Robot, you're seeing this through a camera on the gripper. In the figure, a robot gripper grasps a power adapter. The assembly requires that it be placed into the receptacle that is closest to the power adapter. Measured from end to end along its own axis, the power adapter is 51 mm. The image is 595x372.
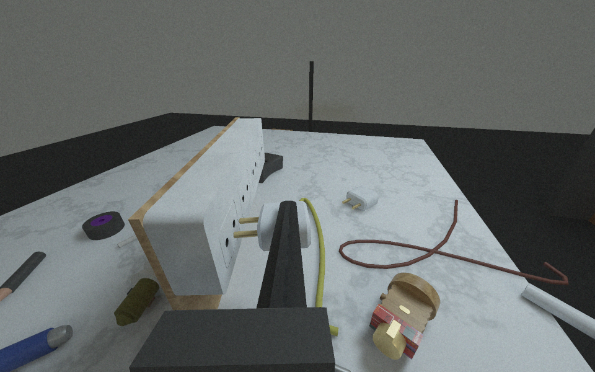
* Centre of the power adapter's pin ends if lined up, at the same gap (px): (235, 232)
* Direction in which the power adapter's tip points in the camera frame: [-1.00, 0.07, -0.03]
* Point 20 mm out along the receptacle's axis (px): (259, 232)
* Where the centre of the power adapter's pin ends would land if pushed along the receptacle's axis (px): (232, 227)
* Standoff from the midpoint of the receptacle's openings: 2.9 mm
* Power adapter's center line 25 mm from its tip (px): (271, 225)
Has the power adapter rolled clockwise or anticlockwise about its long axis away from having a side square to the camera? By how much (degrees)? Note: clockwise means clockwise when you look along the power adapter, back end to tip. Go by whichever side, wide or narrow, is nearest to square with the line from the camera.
30° anticlockwise
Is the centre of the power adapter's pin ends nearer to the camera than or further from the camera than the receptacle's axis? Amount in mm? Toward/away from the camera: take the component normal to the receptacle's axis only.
Hard to tell from this view: somewhere between 2.0 mm further and 12.0 mm further. A closer look or another angle would help.
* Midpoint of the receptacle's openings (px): (230, 232)
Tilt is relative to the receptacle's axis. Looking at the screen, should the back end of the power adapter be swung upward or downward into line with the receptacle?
downward
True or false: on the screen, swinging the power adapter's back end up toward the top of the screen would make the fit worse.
True
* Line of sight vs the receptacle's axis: 74°
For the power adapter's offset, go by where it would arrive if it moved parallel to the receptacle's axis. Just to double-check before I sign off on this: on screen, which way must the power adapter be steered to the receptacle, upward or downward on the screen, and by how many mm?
Downward, 3.3 mm
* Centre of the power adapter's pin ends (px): (236, 227)
